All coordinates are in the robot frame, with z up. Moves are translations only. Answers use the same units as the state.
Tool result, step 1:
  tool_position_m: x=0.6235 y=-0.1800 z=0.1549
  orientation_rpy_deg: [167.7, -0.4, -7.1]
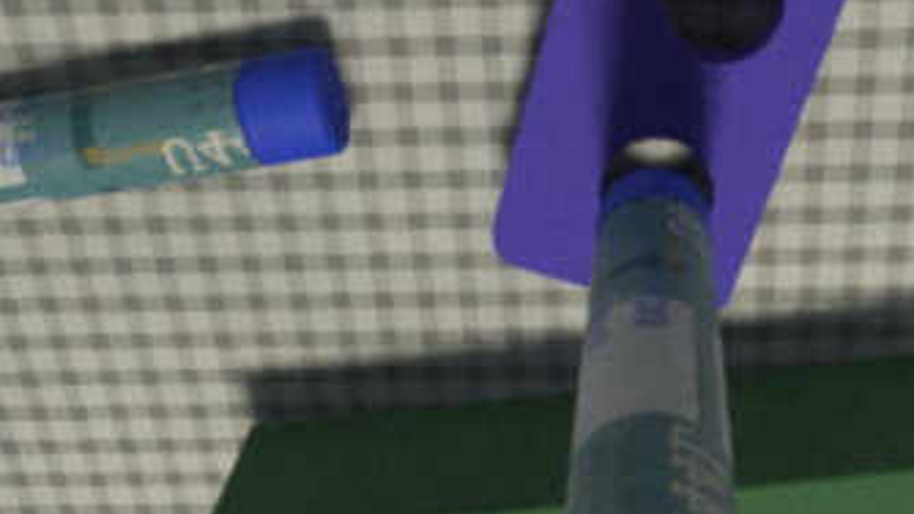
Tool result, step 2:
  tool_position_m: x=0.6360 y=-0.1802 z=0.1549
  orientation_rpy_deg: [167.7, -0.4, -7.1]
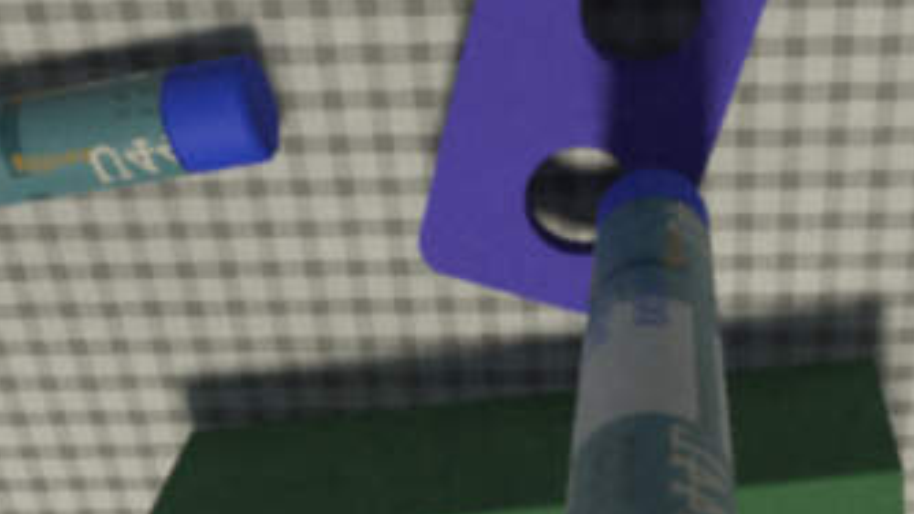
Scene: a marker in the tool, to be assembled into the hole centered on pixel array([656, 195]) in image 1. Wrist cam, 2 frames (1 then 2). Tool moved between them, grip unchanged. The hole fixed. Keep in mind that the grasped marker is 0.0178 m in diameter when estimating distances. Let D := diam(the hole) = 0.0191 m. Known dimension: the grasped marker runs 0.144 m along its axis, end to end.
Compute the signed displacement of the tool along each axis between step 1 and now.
x=0.0125 y=-0.0002 z=0.0000
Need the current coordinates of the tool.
x=0.6360 y=-0.1802 z=0.1549
